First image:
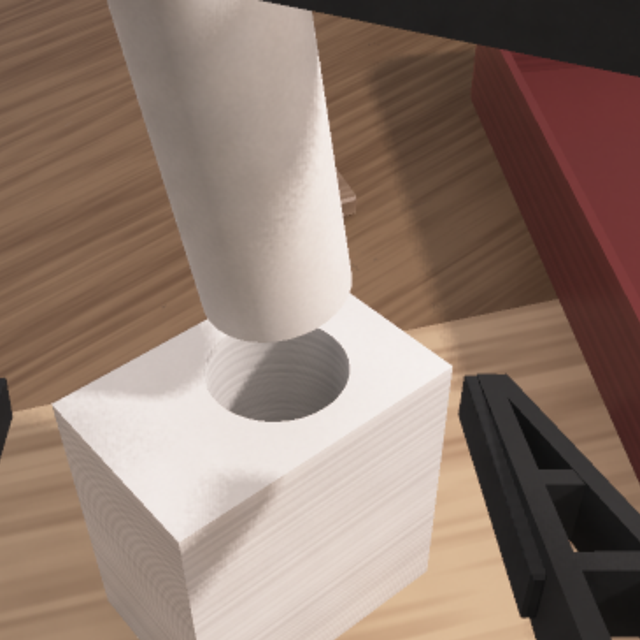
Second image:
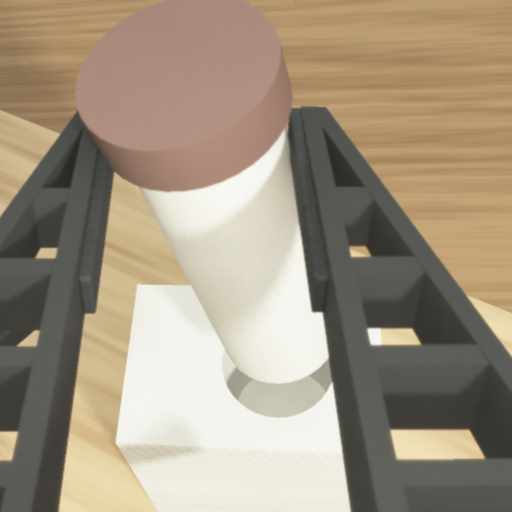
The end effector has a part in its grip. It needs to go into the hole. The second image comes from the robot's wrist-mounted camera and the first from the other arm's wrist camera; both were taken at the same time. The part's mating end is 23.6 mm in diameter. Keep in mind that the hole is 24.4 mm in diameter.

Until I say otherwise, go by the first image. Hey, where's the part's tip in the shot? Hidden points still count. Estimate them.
(276, 291)
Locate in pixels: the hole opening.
(276, 368)
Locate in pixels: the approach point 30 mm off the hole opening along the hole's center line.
(268, 218)
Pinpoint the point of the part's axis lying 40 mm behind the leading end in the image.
(223, 60)
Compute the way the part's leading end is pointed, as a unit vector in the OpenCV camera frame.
[0.20, 0.63, 0.75]
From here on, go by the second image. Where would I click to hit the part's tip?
(280, 329)
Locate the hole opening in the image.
(277, 361)
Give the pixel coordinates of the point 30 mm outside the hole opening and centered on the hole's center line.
(270, 298)
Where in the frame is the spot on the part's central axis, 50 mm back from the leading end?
(222, 183)
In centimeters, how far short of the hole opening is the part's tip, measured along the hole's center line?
1.5 cm
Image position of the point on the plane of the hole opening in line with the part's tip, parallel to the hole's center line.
(283, 359)
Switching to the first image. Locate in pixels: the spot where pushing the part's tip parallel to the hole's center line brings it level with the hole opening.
(280, 363)
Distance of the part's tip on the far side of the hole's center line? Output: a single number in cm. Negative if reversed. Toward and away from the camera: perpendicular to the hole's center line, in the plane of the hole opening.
0.1
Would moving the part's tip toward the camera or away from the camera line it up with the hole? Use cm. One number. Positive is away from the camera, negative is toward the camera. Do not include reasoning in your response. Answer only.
-0.1
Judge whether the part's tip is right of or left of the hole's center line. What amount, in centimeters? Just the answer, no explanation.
Right, 0.1 cm
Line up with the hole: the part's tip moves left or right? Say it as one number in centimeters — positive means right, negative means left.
-0.1
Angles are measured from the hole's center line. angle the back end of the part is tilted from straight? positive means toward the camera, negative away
+3°
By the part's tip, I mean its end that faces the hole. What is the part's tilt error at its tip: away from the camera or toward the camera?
The tip is off by 3° away from the camera.
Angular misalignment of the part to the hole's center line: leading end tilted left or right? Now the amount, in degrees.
Right, 8 deg
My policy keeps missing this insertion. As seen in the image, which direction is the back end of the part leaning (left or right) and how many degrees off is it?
Left, 8 degrees
